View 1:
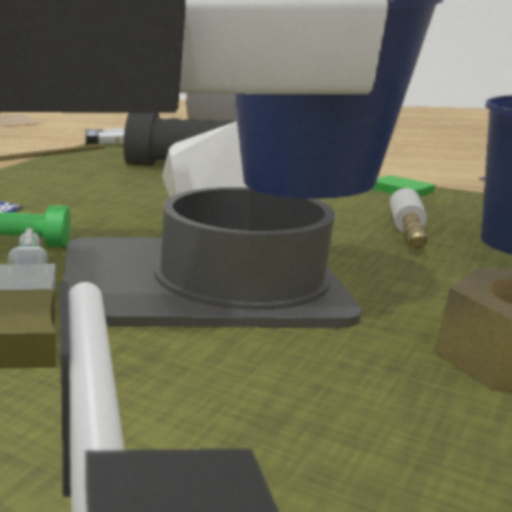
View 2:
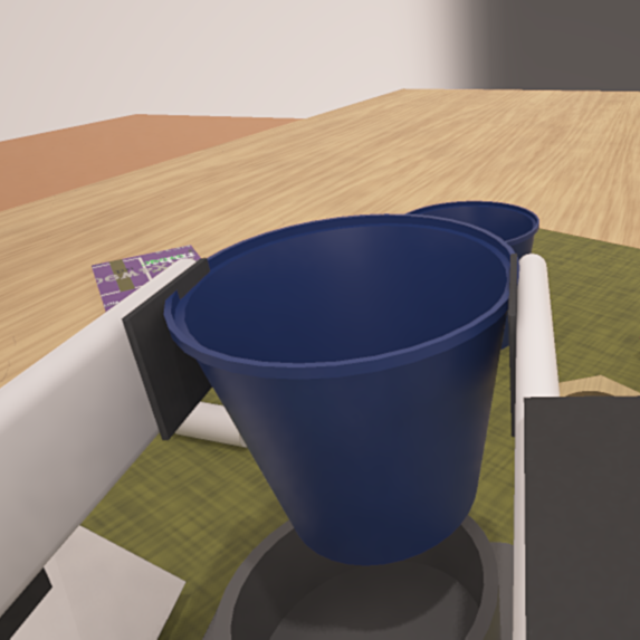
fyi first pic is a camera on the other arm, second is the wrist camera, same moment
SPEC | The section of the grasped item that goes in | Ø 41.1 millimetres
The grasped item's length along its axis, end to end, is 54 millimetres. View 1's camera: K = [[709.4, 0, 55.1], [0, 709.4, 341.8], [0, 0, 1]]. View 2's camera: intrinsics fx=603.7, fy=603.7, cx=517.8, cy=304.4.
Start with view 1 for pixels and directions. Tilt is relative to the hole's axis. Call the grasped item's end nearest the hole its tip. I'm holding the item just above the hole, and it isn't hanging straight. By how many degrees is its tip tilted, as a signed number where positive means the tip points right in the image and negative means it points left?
2°
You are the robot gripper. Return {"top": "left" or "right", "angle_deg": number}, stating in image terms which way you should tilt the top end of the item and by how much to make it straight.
{"top": "right", "angle_deg": 2}
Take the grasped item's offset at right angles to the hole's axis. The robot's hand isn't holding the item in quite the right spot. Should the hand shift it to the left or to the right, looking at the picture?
It should shift it to the left.
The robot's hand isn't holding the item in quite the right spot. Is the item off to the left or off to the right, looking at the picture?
It's off to the right.
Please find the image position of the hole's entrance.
(247, 207)
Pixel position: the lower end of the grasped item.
(307, 181)
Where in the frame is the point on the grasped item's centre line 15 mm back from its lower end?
(312, 134)
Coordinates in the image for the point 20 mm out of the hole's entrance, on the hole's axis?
(253, 148)
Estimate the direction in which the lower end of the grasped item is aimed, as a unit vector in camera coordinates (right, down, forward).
[0.06, 0.89, 0.45]
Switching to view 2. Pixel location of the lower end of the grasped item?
(386, 487)
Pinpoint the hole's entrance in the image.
(362, 586)
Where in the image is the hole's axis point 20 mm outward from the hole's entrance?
(348, 514)
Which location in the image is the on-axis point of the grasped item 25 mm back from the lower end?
(372, 398)
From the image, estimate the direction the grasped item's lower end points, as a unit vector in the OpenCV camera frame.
[0.01, 0.88, 0.48]
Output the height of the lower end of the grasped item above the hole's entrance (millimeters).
10
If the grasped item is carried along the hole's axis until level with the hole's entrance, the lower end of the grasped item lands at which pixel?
(391, 519)
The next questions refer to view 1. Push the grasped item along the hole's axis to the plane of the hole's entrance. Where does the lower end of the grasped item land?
(303, 210)
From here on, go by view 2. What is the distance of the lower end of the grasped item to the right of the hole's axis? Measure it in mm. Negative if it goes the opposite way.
8
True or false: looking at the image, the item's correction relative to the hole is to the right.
False
